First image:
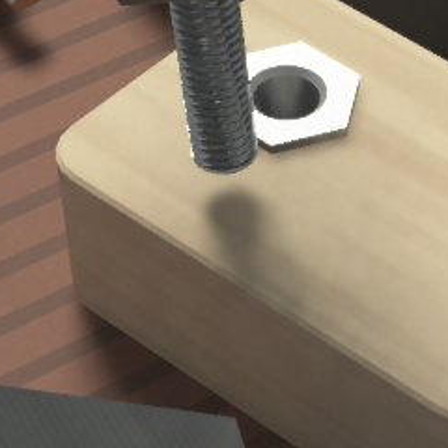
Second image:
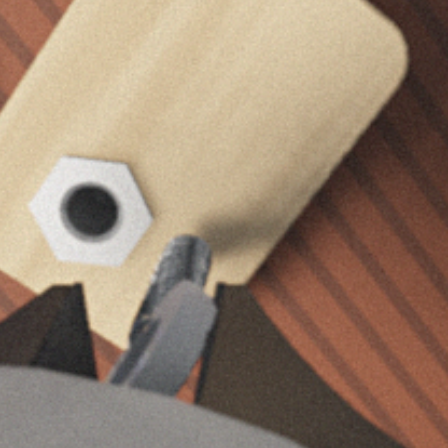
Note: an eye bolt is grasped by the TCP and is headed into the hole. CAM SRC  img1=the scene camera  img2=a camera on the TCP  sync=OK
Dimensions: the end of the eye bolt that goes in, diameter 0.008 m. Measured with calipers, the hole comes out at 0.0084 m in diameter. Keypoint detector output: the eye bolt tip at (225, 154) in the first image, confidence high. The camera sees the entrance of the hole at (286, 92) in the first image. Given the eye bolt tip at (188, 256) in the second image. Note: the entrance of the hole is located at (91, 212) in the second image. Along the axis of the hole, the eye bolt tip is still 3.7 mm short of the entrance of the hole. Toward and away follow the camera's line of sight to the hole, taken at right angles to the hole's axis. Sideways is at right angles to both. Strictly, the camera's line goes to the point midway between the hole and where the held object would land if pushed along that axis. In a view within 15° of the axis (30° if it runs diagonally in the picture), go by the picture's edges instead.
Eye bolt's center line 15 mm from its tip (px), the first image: (211, 53)
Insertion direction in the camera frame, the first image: [-0.05, 0.67, 0.74]
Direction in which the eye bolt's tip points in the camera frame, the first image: [0.02, 0.71, 0.71]
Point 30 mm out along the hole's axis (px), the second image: (49, 272)
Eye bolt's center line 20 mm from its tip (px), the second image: (169, 308)
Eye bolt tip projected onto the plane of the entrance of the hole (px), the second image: (190, 249)
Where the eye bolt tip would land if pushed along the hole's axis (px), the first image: (226, 176)
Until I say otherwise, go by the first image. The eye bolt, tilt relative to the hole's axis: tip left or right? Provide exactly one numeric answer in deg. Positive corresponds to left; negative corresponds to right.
-4
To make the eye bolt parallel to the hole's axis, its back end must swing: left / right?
Right
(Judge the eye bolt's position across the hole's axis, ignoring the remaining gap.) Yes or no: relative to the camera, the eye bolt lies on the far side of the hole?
No
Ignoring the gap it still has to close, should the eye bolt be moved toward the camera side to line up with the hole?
No
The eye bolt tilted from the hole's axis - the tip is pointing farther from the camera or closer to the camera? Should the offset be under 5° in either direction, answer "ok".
ok
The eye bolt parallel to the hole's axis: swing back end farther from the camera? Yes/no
No
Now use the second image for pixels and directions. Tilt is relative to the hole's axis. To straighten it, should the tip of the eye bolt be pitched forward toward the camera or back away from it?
The tip should be pitched back away from the camera.
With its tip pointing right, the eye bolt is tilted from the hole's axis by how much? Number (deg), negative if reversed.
+1
